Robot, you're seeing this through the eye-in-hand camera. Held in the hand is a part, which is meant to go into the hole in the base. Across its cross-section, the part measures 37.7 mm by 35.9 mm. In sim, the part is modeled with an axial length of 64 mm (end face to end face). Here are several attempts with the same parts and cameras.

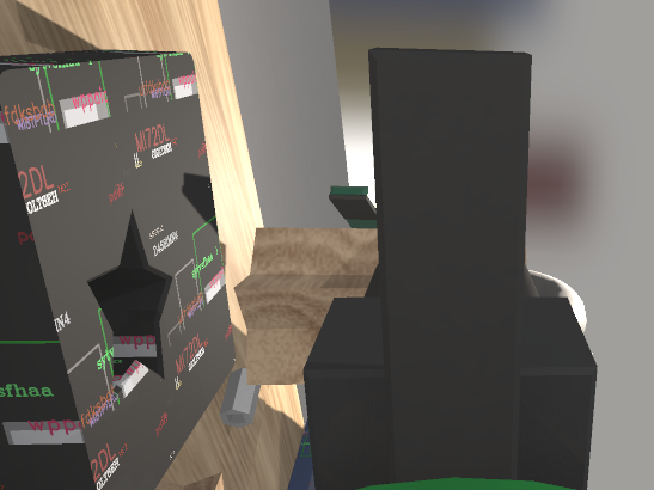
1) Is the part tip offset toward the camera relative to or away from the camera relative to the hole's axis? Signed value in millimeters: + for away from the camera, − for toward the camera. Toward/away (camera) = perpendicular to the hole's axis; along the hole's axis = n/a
-1
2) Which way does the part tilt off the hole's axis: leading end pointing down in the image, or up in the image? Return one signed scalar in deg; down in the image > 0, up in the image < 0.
0
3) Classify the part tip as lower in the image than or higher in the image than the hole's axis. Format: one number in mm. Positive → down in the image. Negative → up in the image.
0
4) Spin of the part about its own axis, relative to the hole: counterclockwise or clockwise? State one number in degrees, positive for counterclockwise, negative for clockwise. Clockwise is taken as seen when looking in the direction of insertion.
0
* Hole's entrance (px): (137, 309)

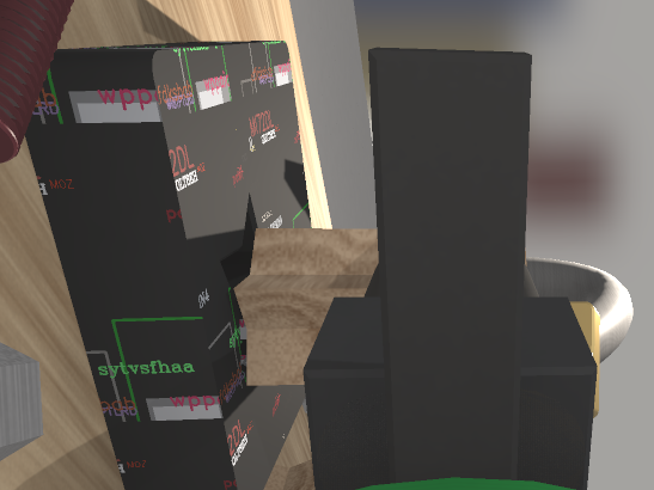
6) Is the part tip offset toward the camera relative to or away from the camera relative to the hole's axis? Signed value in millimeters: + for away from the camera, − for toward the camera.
-2
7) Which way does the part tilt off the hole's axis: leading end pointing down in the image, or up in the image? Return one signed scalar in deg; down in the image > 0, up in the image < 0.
-2
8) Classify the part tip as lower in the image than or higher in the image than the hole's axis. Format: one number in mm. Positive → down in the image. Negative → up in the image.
5
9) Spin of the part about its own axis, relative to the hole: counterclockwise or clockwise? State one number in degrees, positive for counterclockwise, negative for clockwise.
0
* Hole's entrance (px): (255, 290)

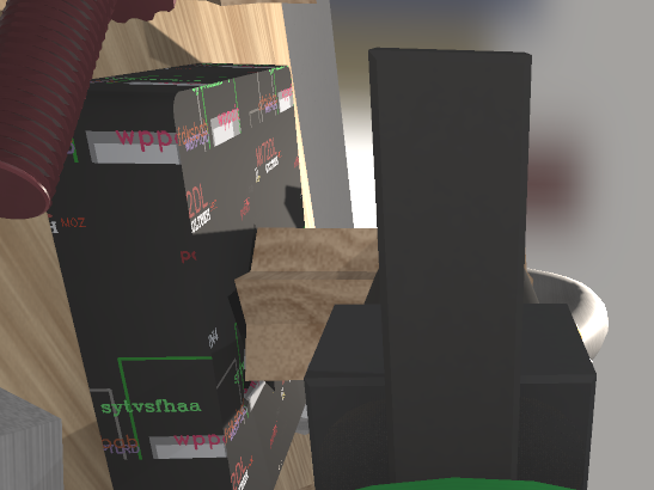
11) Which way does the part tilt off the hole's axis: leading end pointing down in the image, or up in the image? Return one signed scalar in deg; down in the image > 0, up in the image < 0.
0
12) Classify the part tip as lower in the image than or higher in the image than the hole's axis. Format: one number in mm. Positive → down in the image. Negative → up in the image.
-3
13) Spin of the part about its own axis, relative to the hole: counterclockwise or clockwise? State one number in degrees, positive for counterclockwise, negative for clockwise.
-5
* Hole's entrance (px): (258, 322)

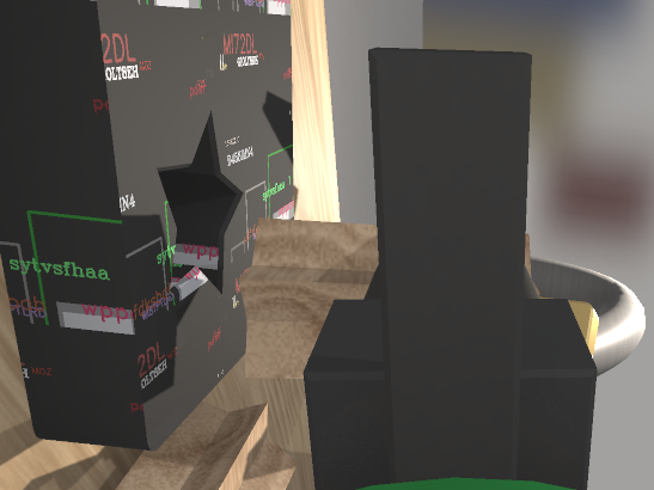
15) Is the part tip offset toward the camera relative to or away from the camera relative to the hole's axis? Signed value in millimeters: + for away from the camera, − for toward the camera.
2
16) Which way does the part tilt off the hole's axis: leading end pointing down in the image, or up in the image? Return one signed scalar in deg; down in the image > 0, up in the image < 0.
4
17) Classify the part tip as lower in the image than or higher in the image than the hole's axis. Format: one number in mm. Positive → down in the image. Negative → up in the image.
19
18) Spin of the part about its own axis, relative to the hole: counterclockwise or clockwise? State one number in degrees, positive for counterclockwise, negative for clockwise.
0
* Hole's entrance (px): (203, 214)
